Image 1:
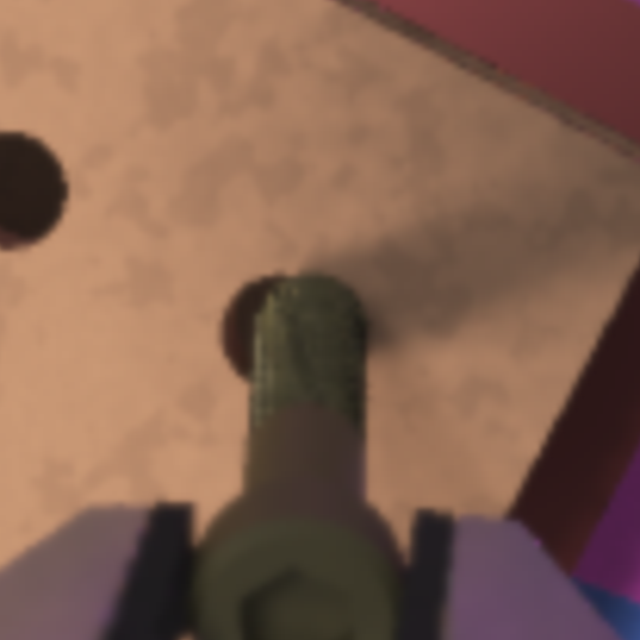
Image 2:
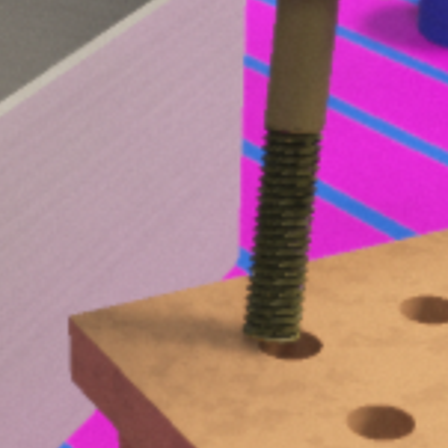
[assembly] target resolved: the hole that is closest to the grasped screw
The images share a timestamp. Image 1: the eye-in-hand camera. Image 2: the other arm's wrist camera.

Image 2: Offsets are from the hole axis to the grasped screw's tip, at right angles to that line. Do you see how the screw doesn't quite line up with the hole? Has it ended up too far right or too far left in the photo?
It's ended up too far left.

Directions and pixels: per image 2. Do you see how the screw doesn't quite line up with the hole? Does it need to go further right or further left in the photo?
It needs to go further right.

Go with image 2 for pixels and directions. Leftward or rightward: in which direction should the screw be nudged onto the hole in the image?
Rightward

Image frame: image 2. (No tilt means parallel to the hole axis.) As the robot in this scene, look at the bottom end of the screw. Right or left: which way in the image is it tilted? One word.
left

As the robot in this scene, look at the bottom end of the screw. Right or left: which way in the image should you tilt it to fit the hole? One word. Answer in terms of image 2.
right

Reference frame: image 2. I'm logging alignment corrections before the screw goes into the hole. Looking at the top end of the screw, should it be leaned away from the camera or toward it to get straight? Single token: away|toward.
toward

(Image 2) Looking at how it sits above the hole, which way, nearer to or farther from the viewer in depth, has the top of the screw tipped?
Away from the viewer

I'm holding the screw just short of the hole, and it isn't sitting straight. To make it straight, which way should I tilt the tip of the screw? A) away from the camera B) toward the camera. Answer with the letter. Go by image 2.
A
